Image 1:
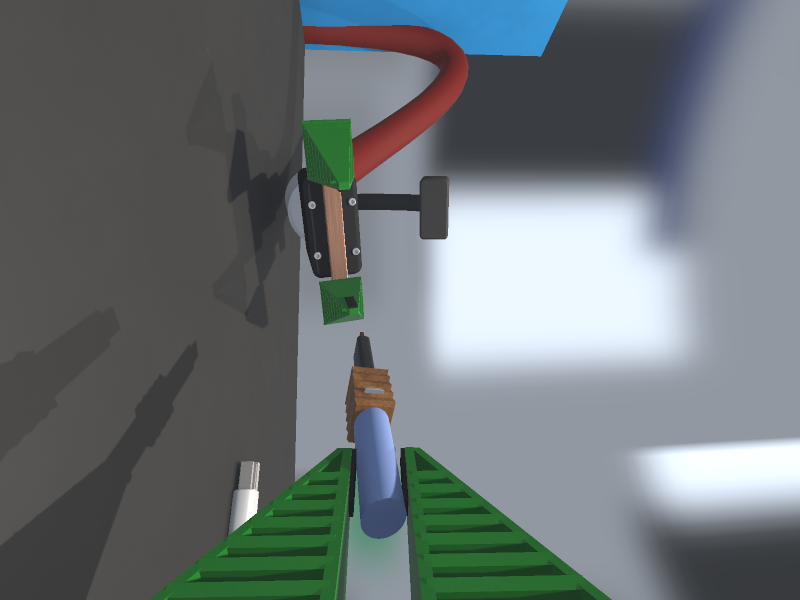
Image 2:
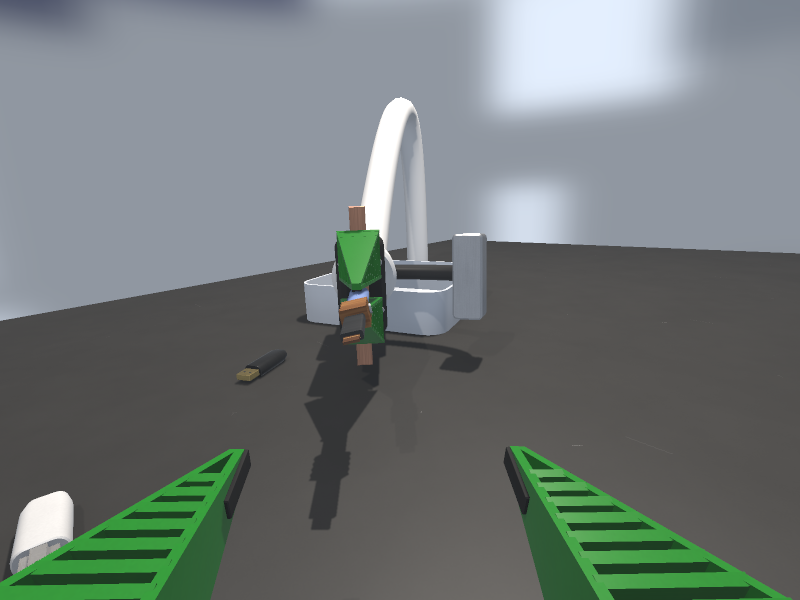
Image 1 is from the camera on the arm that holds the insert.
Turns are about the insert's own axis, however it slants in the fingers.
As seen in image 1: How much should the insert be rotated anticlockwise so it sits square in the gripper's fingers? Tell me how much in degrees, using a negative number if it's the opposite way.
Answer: 11
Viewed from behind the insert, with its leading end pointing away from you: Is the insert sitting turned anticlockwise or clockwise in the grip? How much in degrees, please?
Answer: Clockwise, 11°
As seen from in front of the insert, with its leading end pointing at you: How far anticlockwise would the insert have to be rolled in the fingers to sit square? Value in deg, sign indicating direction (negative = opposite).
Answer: -11
